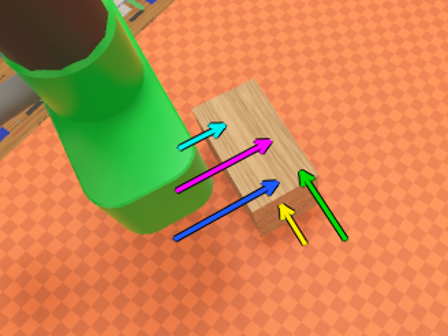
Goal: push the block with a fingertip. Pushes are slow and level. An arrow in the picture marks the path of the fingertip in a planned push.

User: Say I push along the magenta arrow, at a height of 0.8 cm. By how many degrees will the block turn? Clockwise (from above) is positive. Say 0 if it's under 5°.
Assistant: 27
